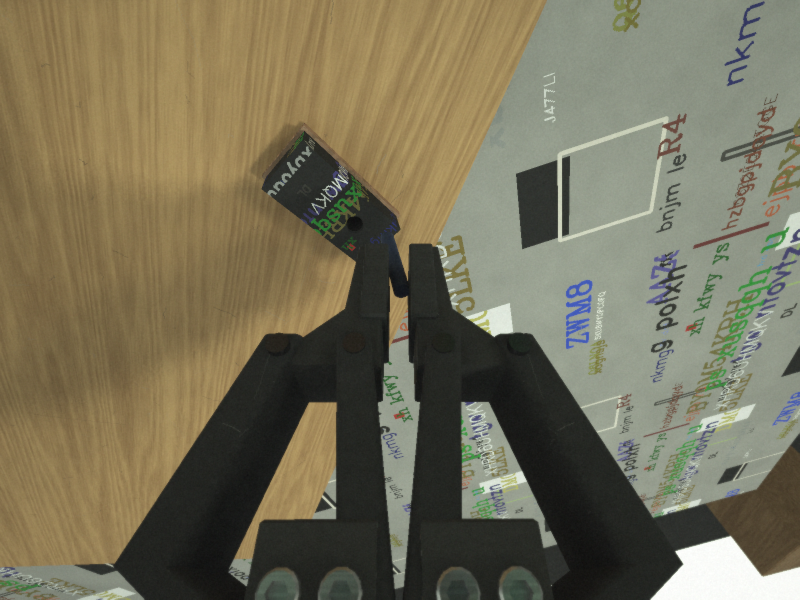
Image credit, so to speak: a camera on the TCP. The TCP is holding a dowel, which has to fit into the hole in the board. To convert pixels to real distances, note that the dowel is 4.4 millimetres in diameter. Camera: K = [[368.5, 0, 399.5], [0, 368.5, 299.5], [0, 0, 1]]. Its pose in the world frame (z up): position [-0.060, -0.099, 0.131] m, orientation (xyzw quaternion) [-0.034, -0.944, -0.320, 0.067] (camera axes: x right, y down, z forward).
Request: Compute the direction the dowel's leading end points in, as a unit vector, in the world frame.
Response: [0.01, 0.00, -1.00]
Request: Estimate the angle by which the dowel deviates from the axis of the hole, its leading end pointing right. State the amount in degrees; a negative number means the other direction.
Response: -1
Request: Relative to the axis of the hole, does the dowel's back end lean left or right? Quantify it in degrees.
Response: 1° right
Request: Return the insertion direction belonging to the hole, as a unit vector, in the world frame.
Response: [0.00, 0.00, -1.00]
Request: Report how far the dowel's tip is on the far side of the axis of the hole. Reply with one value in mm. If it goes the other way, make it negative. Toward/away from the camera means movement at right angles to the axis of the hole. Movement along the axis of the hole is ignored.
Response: +1.2
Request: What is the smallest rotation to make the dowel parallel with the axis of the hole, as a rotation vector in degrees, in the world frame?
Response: [0, 1, 0]
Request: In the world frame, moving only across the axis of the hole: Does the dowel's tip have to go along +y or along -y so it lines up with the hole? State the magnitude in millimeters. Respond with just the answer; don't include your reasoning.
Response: 0.2 mm -y
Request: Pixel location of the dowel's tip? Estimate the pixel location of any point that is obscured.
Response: [386, 237]
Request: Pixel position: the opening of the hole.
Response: [354, 224]
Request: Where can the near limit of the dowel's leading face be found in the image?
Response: [385, 231]
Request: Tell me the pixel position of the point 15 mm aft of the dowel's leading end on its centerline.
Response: [393, 261]
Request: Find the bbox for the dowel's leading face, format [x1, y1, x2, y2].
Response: [380, 231, 393, 243]
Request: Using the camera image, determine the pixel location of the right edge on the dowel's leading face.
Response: [393, 236]
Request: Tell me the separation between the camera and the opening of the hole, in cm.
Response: 12.8 cm
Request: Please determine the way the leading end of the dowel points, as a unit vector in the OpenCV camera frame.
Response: [-0.16, -0.60, 0.78]
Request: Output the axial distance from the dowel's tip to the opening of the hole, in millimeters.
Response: 11.0
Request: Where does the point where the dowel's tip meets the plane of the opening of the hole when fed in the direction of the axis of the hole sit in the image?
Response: [383, 222]
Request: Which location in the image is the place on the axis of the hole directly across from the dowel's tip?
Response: [356, 239]
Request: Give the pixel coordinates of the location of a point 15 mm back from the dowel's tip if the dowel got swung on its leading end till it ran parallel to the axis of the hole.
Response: [393, 262]
